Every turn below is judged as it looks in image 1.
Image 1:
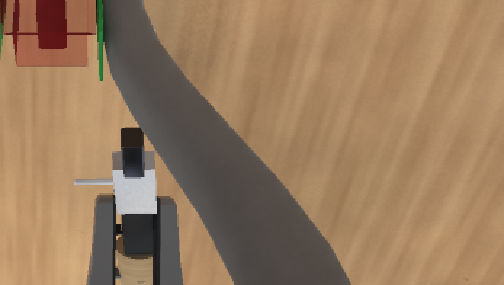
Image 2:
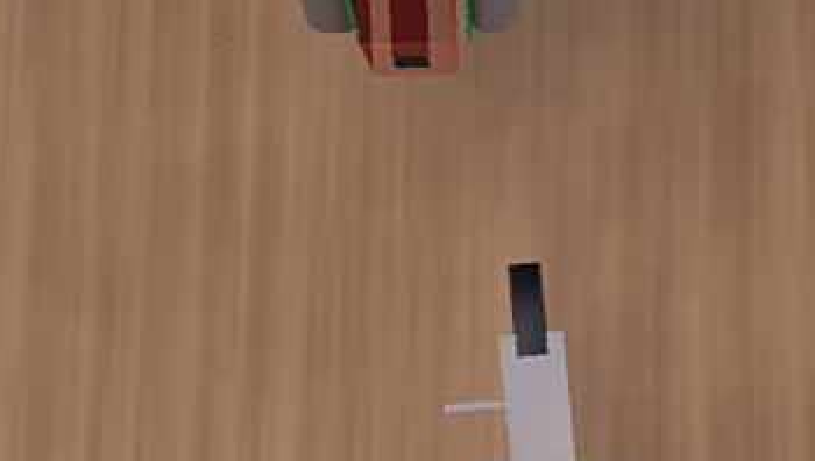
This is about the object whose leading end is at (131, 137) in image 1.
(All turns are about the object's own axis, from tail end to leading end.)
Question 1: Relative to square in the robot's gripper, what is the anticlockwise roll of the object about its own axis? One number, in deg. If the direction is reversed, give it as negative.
0
